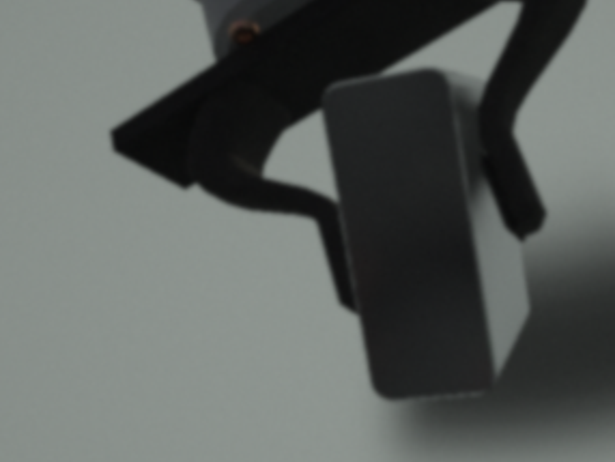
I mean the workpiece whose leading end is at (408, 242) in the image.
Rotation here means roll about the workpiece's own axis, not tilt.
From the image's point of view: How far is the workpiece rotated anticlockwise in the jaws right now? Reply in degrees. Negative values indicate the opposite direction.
-18.9
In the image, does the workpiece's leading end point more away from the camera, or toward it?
Toward
